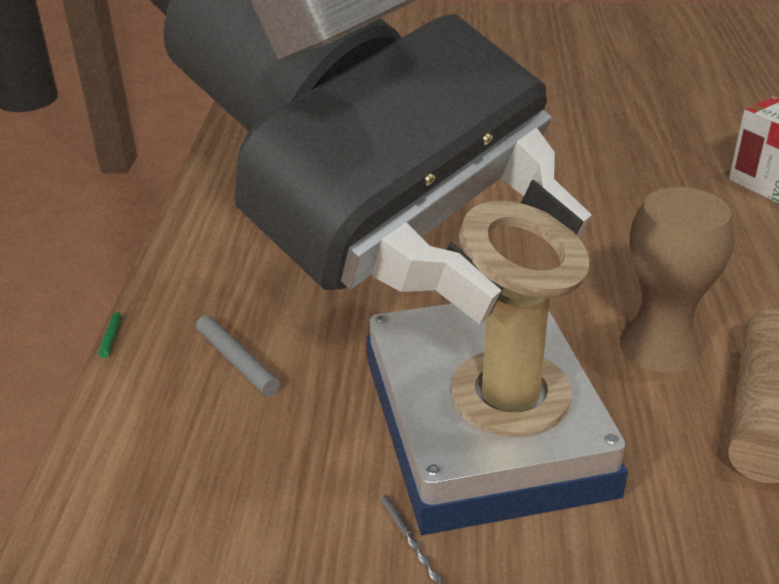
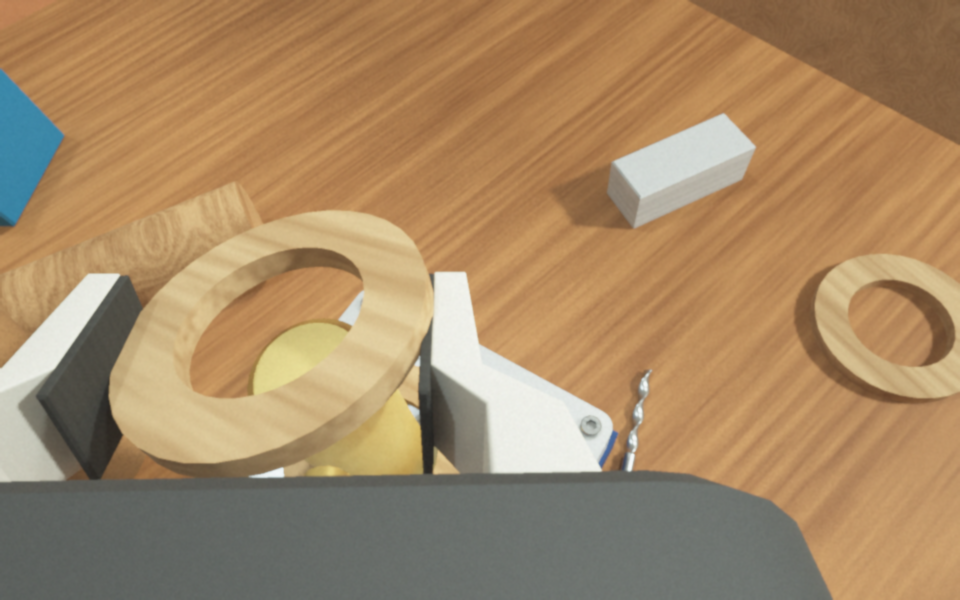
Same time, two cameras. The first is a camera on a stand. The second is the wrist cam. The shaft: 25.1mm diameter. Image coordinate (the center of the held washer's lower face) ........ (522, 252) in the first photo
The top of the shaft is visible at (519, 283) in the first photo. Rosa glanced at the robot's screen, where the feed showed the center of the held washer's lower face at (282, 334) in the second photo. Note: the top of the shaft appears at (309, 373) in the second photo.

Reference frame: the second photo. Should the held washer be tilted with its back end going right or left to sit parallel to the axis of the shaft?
Right

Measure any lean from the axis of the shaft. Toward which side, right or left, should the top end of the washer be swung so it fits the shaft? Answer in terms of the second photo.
right

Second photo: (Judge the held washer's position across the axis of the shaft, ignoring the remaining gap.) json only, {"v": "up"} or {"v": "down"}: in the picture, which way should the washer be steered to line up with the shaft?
{"v": "down"}

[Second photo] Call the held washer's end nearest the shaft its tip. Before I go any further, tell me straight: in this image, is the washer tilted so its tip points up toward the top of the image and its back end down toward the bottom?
No

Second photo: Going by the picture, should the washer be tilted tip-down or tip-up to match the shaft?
tip-up
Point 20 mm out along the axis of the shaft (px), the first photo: (522, 241)
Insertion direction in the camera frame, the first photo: [0.01, 0.81, 0.59]
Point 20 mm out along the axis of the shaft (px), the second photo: (266, 326)
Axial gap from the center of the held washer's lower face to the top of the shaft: 16 mm
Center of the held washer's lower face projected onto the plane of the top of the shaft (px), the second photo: (313, 370)
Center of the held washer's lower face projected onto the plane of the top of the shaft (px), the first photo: (519, 284)

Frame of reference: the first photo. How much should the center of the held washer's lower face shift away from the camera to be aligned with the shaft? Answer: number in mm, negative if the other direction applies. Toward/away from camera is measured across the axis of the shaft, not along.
1

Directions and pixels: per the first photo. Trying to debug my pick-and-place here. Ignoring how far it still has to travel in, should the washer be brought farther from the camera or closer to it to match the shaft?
Farther
